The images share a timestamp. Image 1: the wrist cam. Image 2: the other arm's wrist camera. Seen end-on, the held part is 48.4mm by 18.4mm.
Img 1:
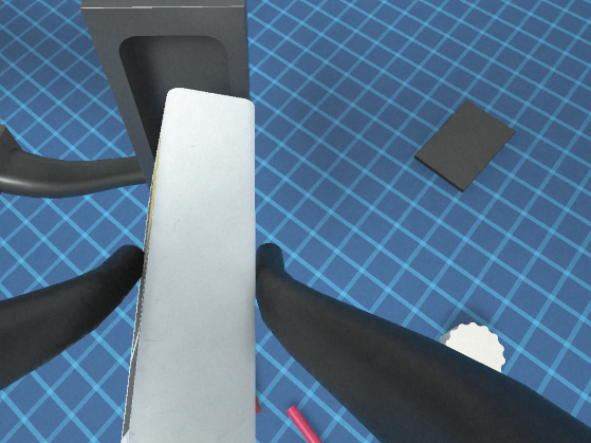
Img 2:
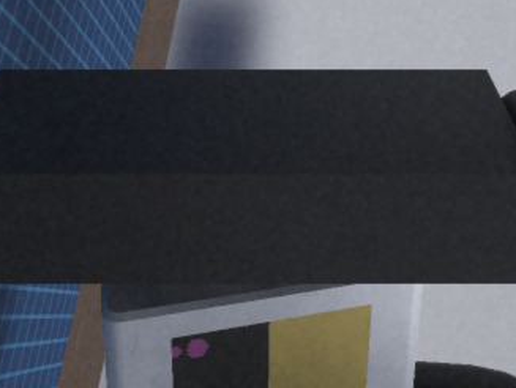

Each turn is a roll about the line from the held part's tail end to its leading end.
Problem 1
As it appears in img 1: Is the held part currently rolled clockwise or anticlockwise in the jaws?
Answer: Clockwise

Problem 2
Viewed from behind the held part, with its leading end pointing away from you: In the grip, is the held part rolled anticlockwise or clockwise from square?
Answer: Clockwise

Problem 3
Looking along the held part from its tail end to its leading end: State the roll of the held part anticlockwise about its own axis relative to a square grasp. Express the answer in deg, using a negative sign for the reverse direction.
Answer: -16

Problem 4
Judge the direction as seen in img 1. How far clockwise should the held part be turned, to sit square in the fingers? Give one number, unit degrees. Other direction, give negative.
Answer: -16
